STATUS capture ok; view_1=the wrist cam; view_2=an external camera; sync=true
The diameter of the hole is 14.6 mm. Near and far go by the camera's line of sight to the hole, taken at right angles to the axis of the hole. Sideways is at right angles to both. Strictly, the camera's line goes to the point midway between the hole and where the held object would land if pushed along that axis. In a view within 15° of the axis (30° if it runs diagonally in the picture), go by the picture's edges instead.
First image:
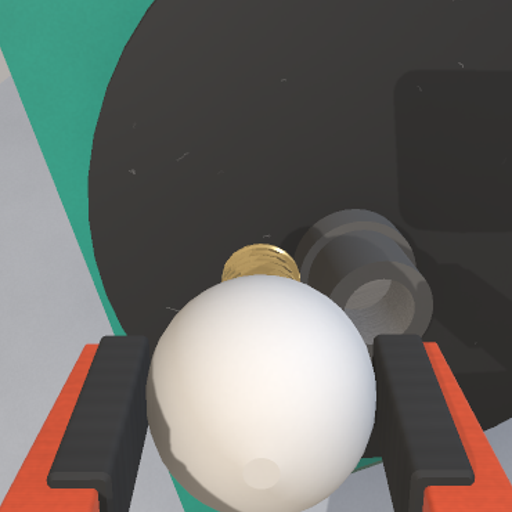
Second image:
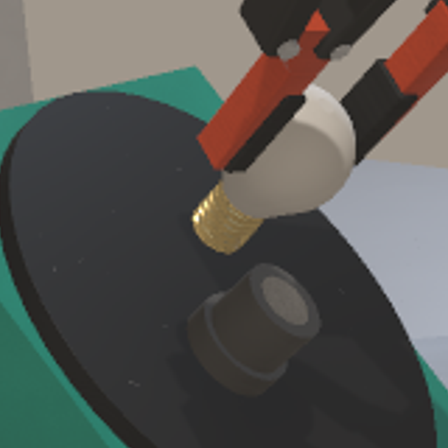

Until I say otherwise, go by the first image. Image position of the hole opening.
[379, 312]

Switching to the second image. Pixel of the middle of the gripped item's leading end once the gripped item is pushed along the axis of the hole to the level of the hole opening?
[193, 252]

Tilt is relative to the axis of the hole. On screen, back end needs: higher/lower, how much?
Lower, 4°

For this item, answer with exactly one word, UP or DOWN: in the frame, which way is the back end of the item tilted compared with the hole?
UP

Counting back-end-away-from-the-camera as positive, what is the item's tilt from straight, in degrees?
-8 degrees

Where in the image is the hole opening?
[285, 300]

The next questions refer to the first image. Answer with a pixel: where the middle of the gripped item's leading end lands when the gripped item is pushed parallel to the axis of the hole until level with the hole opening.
[254, 256]

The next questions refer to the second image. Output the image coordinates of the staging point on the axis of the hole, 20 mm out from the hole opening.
[339, 251]

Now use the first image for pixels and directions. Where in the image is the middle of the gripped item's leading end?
[261, 277]

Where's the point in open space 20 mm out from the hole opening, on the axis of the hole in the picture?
[415, 372]

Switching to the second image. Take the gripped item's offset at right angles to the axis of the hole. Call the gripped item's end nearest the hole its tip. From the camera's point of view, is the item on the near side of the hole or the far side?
The near side.

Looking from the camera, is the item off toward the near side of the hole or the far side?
Near side

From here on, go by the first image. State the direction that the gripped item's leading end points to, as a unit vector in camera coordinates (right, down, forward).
[-0.01, -0.29, 0.96]

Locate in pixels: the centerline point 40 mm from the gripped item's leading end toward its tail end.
[261, 433]

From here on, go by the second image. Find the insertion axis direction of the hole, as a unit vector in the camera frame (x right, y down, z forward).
[-0.65, 0.59, 0.47]

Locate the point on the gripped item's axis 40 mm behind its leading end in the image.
[309, 124]

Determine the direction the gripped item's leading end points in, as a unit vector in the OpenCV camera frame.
[-0.56, 0.59, 0.58]

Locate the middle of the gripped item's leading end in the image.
[215, 230]

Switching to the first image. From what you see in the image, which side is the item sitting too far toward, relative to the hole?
The left

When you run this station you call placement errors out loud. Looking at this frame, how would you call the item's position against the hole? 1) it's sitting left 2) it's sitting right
1
